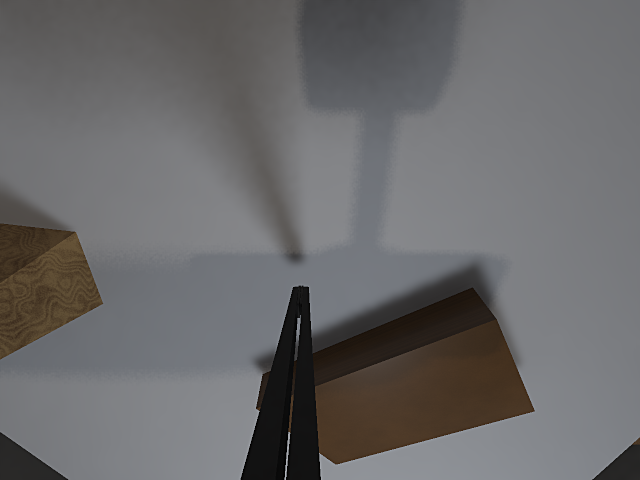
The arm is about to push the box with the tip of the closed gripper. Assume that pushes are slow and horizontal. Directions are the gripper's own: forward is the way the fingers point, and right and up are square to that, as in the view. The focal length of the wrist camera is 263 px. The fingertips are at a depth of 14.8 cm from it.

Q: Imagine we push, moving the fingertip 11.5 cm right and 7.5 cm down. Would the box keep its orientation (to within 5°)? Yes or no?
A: No
